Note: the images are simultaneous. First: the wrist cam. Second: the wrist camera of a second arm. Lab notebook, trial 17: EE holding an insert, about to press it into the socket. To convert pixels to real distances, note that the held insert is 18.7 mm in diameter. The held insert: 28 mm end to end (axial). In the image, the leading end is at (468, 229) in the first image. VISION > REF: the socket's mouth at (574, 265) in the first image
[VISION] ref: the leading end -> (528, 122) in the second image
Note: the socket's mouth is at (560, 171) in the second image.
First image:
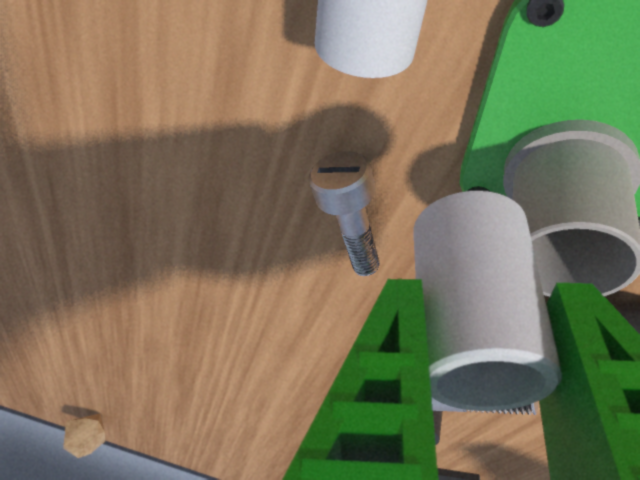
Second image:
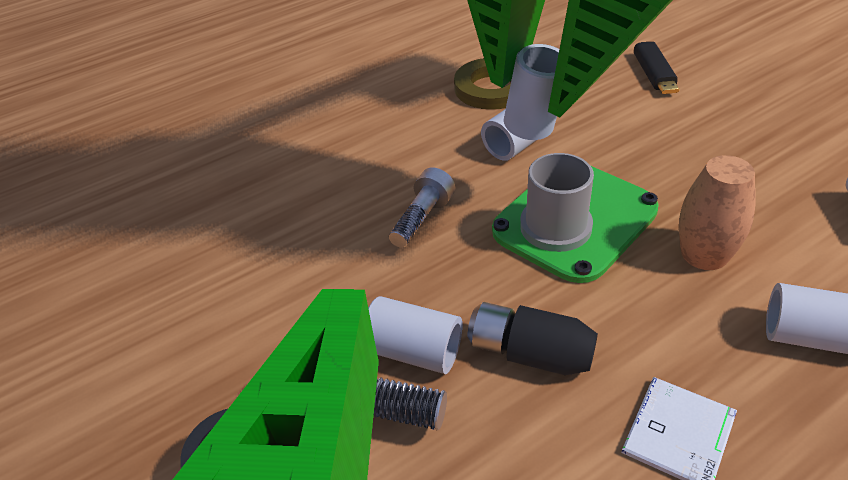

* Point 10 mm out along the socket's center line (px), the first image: (577, 309)
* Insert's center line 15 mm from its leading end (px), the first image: (479, 304)
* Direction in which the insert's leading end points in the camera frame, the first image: [0.06, -0.77, 0.64]
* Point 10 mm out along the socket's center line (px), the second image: (563, 149)
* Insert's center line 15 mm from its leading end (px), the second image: (536, 90)
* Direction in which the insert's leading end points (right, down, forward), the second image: [-0.07, 0.63, 0.77]
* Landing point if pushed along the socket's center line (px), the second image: (528, 135)
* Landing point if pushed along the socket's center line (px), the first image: (471, 204)

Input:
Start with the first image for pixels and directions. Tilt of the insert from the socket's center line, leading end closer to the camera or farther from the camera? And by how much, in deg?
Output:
2.7 degrees closer

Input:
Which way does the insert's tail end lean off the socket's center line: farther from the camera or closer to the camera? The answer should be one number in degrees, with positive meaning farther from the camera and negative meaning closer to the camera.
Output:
+2.7

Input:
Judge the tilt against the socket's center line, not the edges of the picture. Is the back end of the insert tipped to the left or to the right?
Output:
right

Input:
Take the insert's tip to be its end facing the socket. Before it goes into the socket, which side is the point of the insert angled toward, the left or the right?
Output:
It's angled toward the left.

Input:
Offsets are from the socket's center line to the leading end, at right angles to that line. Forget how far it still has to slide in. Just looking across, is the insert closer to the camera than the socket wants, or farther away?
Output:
closer

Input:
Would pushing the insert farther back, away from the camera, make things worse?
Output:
No

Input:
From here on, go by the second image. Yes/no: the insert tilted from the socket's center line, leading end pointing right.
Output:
No
